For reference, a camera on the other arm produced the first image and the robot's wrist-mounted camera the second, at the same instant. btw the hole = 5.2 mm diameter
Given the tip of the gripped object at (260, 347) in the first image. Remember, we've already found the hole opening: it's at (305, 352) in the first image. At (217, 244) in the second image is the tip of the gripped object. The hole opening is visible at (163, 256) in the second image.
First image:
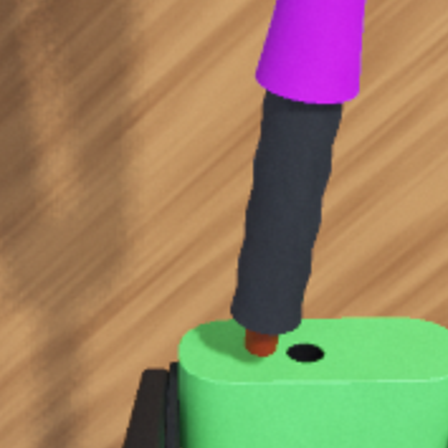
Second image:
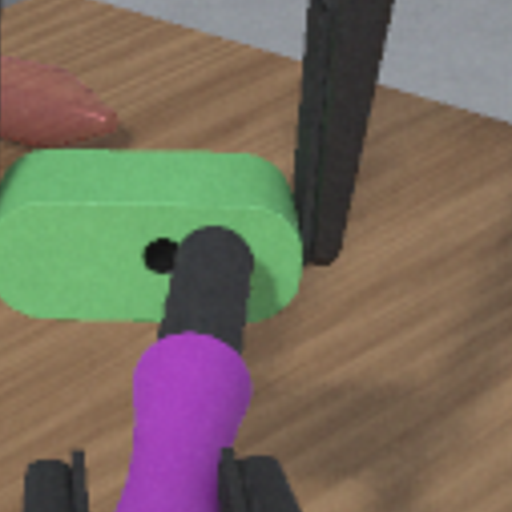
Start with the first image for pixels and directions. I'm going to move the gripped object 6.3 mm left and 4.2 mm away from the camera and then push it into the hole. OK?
No. That move goes the wrong way. Tilt the gripped object's rear end 8° left and 5° away from the camera, pivoting on its tip. Move the gripped object 6.3 mm right and 4.2 mm away from the camera. Then push it straight in.
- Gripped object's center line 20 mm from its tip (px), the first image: (282, 219)
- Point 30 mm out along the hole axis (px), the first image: (313, 152)
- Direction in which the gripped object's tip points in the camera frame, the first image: [-0.12, 0.87, 0.48]
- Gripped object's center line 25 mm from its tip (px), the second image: (202, 330)
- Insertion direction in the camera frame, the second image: [0.07, -0.47, 0.88]
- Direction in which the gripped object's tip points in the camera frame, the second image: [0.19, -0.38, 0.90]
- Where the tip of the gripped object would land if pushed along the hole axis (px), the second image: (216, 232)
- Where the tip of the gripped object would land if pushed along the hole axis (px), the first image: (259, 367)

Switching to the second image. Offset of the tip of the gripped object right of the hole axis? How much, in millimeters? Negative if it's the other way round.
7.0

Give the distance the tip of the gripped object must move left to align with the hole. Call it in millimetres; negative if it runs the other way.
7.0

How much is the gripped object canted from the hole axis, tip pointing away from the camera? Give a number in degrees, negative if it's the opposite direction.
6

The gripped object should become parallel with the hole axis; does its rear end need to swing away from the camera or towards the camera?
Away
